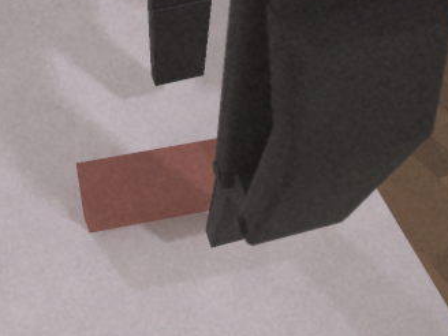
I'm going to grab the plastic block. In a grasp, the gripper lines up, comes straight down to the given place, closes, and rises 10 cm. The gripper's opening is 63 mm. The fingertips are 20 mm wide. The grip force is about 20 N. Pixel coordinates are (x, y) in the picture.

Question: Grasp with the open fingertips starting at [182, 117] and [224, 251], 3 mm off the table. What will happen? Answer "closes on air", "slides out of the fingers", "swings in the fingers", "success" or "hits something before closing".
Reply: success
